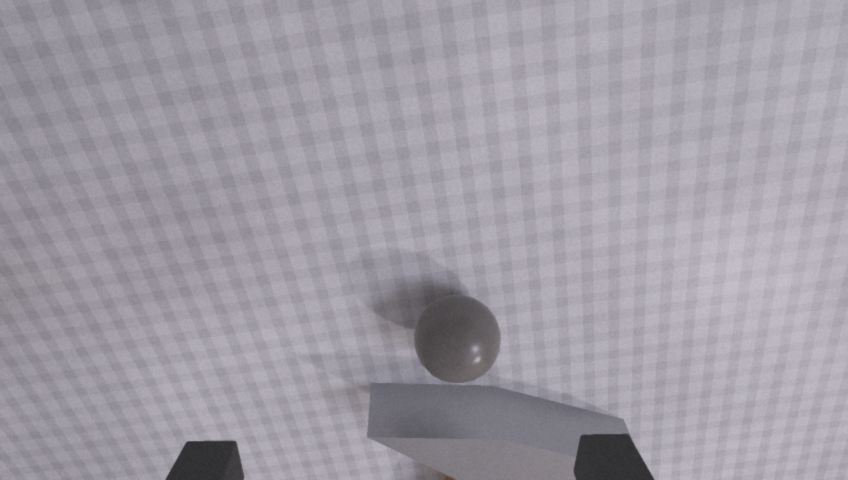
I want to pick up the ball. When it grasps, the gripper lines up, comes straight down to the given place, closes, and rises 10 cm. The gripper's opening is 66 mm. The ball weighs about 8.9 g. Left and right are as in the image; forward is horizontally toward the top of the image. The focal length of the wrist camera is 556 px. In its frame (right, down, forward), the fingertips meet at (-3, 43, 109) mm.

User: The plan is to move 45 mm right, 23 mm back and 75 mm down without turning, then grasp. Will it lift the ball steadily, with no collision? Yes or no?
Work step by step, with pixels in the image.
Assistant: Open fingertips: (446, 320) and (641, 318)
Their height above the table: 19 mm
Way in: a finger hits the ball at (446, 350).
Answer: No

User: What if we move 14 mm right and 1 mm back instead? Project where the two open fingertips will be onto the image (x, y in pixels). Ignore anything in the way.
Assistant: (313, 461) and (645, 455)

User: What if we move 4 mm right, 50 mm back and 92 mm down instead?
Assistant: (335, 351) and (506, 348)

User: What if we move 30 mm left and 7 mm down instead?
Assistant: (101, 435) and (423, 429)
